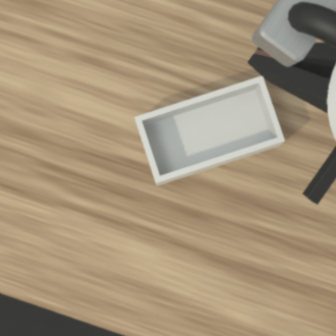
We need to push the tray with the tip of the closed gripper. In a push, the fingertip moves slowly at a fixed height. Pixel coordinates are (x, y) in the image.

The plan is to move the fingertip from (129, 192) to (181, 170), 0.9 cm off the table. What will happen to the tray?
It slides, and turns counterclockwise by about 15° (seen from above).
